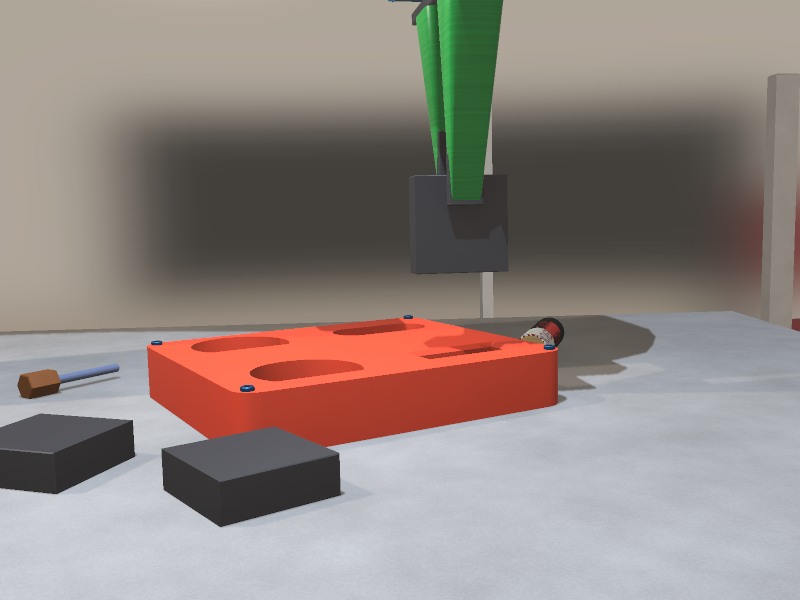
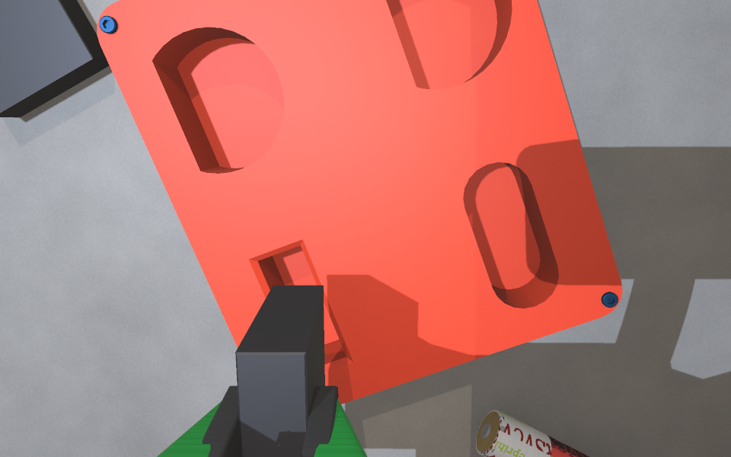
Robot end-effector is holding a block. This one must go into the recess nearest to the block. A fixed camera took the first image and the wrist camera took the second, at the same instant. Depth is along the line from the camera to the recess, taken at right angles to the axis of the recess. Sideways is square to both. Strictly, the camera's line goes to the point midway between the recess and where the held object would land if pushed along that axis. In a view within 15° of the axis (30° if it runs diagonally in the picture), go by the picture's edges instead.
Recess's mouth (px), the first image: (462, 349)
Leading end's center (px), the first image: (459, 272)
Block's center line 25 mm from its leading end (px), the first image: (458, 216)
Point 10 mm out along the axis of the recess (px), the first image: (462, 327)
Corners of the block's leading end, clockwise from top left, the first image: (410, 272), (499, 269), (508, 271), (416, 274)
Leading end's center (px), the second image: (300, 355)
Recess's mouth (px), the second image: (301, 311)
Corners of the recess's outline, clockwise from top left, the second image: (256, 262), (299, 246), (346, 359), (304, 373)
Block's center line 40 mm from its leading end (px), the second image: (276, 440)
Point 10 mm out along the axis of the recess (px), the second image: (297, 322)
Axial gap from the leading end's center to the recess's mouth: 34.5 mm
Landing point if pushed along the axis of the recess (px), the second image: (315, 311)
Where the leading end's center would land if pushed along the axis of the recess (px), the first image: (460, 348)
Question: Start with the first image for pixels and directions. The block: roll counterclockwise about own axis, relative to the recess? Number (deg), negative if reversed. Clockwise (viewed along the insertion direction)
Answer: -21
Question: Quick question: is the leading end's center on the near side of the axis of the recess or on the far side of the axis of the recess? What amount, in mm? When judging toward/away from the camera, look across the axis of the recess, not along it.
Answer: Far side, 4.6 mm
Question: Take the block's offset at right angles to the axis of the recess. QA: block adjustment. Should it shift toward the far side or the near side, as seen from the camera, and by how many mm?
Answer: Near side, 4.6 mm
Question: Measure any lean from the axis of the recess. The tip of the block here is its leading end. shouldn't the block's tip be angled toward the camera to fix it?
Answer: no
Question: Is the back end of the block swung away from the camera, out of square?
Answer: Yes
